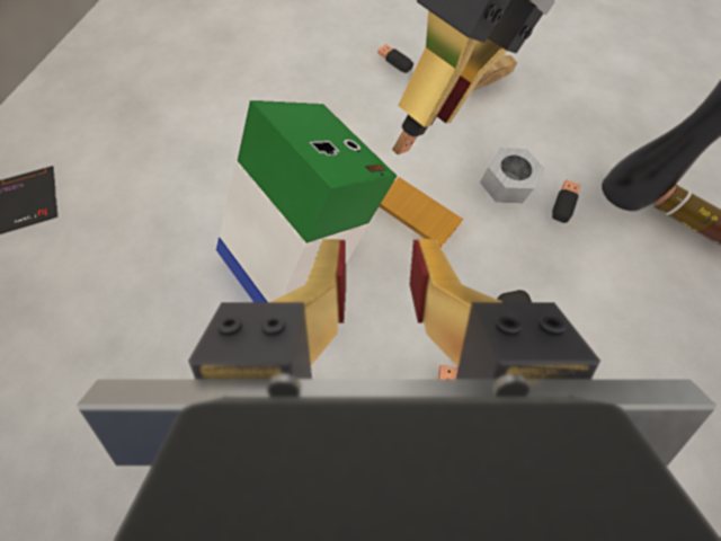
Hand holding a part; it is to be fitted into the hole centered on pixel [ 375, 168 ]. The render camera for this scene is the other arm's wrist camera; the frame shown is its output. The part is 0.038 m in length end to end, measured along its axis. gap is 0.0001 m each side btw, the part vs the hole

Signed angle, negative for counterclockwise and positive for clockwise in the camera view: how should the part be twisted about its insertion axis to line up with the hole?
9°

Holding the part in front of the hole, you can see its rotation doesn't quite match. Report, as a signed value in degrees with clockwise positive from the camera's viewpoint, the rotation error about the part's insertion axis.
-9 degrees

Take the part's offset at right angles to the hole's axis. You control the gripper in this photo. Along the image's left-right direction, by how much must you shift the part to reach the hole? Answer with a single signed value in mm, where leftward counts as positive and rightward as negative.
+6.7 mm

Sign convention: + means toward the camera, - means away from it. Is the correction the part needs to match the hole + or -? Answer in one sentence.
The correction is +.
